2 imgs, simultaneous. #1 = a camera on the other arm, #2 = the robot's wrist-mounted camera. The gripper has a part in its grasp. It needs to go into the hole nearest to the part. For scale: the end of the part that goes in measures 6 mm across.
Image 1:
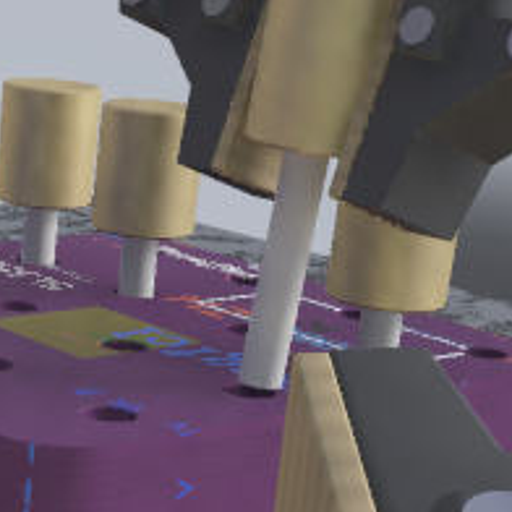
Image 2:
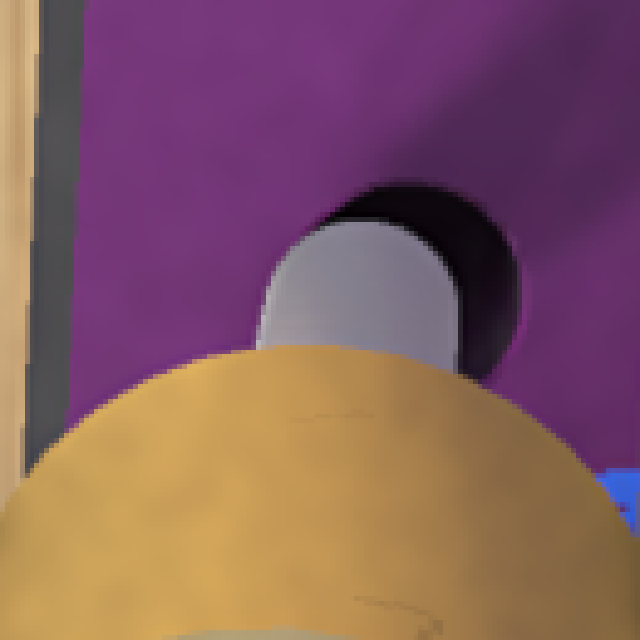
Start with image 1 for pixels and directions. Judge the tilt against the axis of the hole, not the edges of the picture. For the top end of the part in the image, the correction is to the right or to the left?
left
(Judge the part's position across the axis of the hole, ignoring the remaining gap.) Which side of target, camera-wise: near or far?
Near.
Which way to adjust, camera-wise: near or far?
Far.
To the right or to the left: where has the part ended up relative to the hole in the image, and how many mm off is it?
To the right, 1.2 mm
